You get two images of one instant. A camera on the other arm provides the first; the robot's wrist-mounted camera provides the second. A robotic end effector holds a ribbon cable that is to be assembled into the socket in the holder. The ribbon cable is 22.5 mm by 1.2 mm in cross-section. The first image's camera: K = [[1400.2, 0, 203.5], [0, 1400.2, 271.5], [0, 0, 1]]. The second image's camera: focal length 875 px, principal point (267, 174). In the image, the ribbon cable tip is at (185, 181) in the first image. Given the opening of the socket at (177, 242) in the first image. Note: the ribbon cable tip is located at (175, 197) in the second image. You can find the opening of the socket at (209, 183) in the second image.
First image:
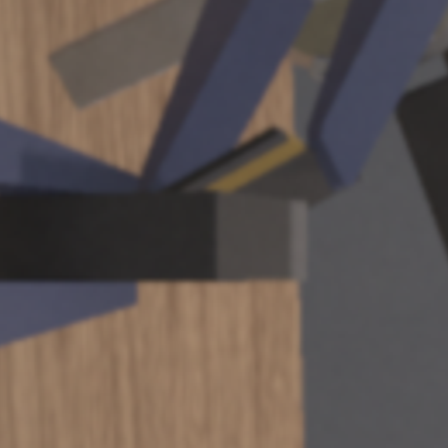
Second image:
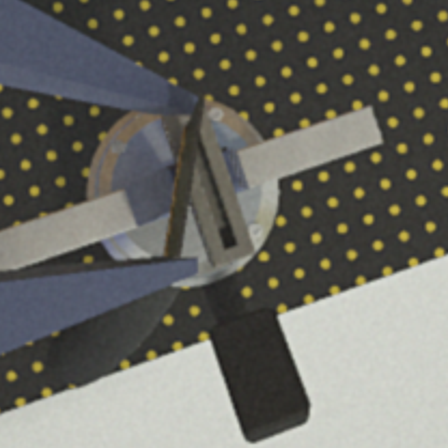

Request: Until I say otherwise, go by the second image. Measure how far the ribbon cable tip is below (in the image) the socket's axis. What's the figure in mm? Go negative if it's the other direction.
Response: 3
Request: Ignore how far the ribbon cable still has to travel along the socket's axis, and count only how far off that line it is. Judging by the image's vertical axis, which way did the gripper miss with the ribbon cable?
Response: Down
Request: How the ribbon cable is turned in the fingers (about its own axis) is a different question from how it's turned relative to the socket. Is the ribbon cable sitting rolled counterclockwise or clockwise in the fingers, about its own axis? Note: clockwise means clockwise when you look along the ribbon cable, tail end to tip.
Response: Clockwise
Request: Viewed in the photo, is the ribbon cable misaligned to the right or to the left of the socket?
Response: Left
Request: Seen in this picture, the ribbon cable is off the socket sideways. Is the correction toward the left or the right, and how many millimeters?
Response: Toward the right, 6 mm
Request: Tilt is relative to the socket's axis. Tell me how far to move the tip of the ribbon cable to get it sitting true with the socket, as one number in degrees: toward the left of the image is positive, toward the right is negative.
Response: -3°
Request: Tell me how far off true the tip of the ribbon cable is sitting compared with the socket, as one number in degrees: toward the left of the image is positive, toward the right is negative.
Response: 3°
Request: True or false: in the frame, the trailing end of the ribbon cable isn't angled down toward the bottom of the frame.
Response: True
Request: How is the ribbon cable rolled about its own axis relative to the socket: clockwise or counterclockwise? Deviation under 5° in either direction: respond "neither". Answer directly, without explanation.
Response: Clockwise
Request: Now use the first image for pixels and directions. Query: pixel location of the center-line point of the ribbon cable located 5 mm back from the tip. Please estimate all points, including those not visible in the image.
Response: (201, 187)
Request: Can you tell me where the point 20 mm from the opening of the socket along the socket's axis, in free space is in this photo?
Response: (247, 246)
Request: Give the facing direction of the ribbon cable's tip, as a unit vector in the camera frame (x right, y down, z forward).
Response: [-0.34, -0.07, -0.94]
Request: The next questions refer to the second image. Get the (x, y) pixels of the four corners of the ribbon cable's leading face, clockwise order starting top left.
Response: (181, 134), (188, 135), (168, 262), (161, 261)
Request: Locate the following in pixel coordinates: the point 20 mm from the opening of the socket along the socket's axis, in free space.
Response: (215, 180)
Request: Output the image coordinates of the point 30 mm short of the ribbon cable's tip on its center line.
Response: (187, 178)
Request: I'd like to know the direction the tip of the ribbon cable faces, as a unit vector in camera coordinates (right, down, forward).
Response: [-0.16, 0.12, 0.98]
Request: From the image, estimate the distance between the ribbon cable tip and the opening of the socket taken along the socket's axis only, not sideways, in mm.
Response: 1 mm
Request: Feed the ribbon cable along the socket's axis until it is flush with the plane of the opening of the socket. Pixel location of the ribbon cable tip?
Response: (175, 197)
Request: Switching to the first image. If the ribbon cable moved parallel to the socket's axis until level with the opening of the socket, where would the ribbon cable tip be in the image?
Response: (180, 180)
